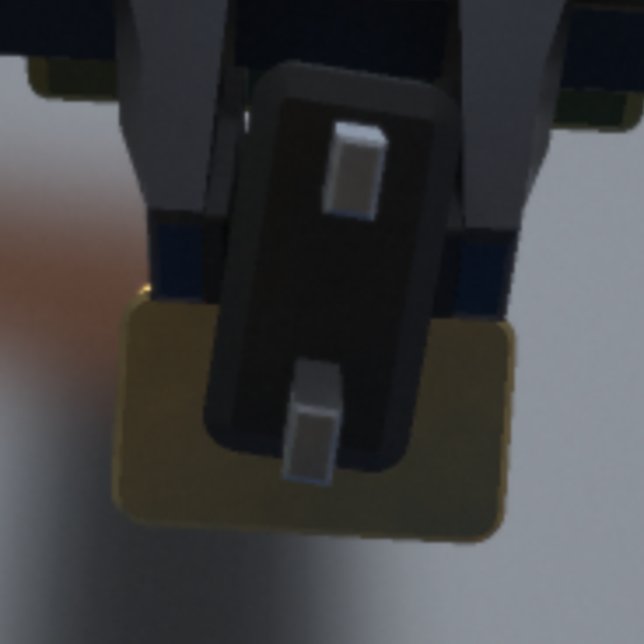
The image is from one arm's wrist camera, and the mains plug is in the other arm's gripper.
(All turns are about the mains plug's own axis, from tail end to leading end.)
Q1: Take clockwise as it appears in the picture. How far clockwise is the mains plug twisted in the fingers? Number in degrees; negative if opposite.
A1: +6

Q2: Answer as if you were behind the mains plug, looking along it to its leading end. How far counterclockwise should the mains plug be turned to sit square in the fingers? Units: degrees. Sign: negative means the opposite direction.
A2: -6
